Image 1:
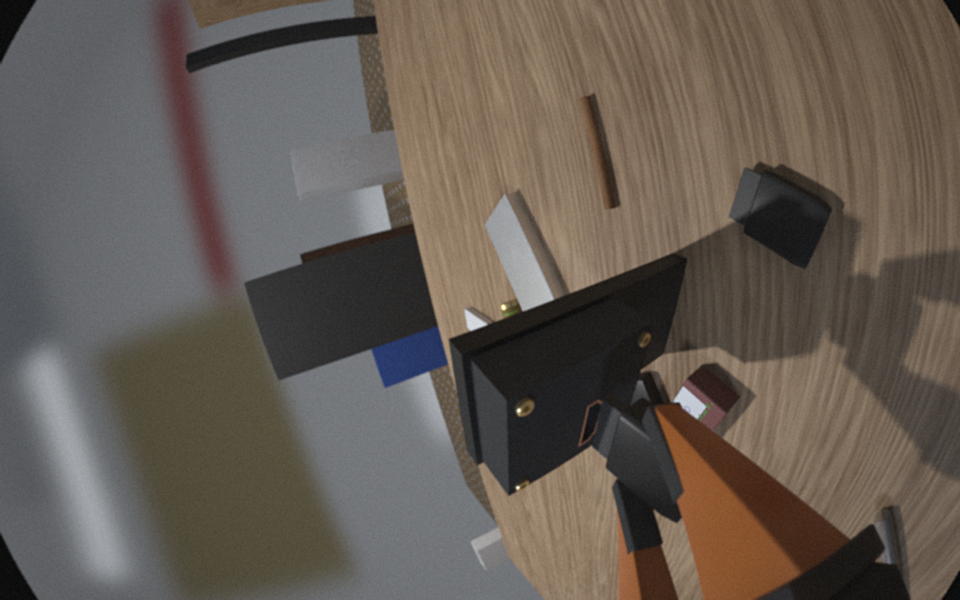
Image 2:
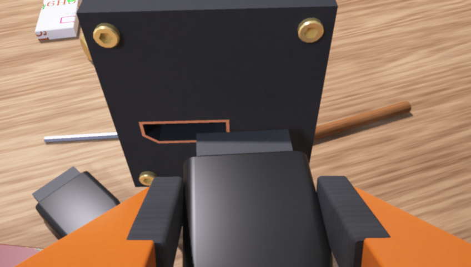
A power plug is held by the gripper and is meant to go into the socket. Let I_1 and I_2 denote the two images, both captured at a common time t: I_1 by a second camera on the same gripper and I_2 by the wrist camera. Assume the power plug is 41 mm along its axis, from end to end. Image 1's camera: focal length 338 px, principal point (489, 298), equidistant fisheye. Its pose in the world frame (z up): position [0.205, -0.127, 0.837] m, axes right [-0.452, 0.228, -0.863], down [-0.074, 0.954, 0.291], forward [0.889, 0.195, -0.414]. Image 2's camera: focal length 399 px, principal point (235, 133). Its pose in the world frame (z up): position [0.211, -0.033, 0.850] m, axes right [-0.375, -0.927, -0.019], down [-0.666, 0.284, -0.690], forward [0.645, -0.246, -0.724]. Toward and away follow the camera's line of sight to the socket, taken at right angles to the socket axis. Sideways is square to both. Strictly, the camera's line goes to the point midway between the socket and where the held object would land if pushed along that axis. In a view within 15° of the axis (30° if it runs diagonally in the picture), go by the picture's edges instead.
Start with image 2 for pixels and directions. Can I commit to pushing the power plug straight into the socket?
No. Swing the power plug's rear end 3.5° to the left, pivoting on its tip. Shift the power plug 0.015 m to the left and 0.008 m away from the viewer. Then slide it straight in.
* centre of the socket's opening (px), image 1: (591, 422)
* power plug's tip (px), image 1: (603, 419)
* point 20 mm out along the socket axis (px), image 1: (626, 455)
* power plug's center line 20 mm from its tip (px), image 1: (648, 454)
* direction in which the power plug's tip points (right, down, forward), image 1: [-0.52, -0.35, 0.78]
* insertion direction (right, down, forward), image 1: [-0.50, -0.41, 0.76]
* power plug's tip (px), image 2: (242, 139)
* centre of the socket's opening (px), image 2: (185, 131)
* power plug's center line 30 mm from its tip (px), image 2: (254, 246)
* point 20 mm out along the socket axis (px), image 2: (180, 188)
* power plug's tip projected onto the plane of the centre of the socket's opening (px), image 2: (241, 114)
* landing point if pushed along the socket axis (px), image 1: (584, 402)
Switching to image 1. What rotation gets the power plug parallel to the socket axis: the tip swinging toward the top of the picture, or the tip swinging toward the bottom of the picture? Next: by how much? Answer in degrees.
up, 2.9°
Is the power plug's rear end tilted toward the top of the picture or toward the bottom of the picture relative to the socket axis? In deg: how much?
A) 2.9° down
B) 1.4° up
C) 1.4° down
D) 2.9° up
D
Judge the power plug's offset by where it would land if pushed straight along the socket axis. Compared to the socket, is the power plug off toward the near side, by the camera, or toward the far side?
Toward the near side, 17 mm.
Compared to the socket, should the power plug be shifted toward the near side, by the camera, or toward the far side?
Toward the far side, 17 mm.
